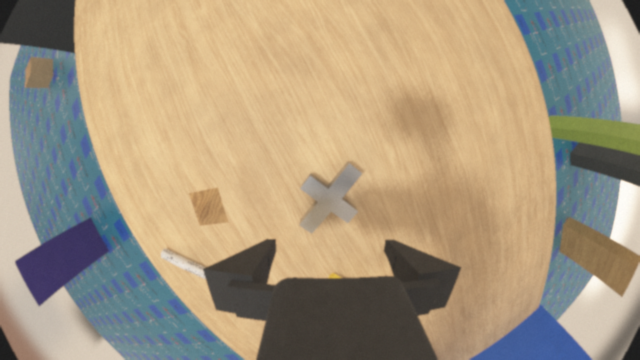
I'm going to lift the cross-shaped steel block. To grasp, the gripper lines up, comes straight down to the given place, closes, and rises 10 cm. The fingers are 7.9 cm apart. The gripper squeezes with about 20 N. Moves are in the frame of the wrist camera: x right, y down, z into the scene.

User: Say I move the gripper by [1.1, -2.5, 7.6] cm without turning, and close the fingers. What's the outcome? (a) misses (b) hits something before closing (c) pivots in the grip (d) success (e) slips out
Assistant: d

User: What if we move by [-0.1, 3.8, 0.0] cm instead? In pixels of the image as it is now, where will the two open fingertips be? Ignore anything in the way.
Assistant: [277, 290] and [379, 290]

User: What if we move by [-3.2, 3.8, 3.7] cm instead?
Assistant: [253, 270] and [337, 273]
